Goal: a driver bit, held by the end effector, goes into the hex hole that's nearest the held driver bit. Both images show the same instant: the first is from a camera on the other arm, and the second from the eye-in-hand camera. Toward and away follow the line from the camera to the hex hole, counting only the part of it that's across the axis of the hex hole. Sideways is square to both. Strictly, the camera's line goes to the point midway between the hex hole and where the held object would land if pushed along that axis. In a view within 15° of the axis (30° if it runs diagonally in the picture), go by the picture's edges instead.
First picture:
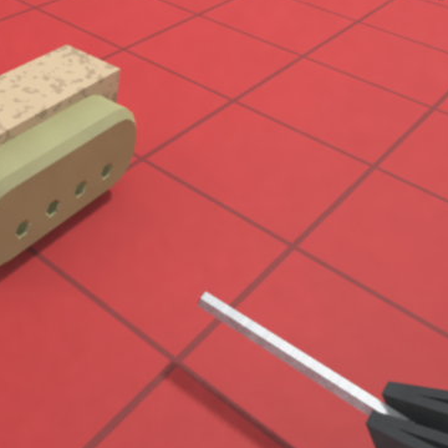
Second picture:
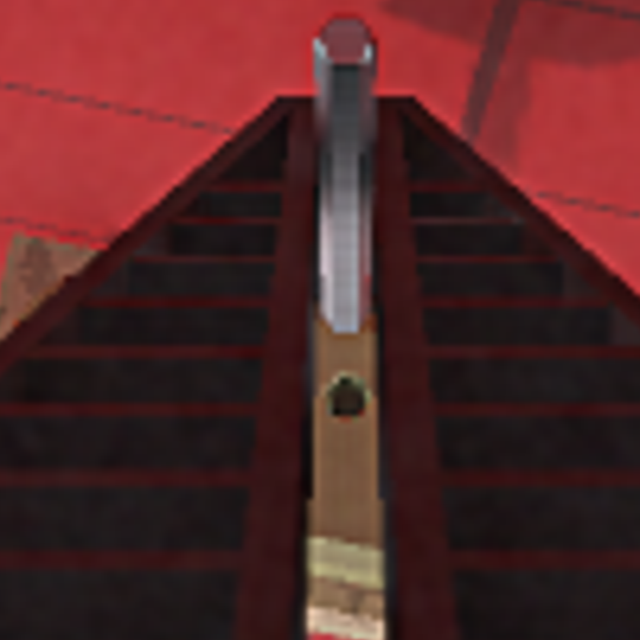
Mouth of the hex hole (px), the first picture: (53, 208)
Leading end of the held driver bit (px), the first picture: (201, 298)
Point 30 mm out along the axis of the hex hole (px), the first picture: (167, 281)
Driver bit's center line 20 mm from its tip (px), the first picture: (301, 362)
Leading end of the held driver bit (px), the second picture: (345, 312)
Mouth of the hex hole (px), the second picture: (348, 396)
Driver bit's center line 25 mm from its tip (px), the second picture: (345, 230)
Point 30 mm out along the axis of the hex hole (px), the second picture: (348, 322)
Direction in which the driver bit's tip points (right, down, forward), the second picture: [0.00, 0.30, 0.95]
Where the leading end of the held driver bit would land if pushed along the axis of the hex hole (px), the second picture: (345, 407)
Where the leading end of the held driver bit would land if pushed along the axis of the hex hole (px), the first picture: (53, 204)

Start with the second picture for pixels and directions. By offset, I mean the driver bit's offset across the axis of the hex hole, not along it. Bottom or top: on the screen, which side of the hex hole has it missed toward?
bottom

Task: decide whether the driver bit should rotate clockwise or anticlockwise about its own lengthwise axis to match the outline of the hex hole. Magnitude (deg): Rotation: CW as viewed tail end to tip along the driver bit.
Hard to tell from this view: probably between 26° clockwise and 2° anticlockwise. A closer look or another angle would help.

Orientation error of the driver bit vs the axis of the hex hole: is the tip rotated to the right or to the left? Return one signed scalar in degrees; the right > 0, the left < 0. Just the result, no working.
0
